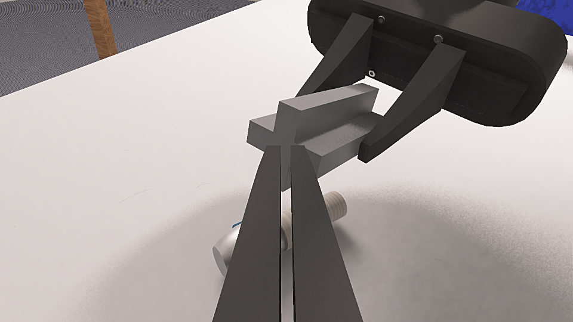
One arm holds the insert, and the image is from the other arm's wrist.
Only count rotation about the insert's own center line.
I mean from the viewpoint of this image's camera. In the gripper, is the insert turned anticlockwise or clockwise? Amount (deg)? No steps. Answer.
Anticlockwise, 4.4 degrees

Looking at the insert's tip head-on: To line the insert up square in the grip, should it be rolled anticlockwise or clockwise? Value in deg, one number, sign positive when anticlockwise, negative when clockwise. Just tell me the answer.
-4.4
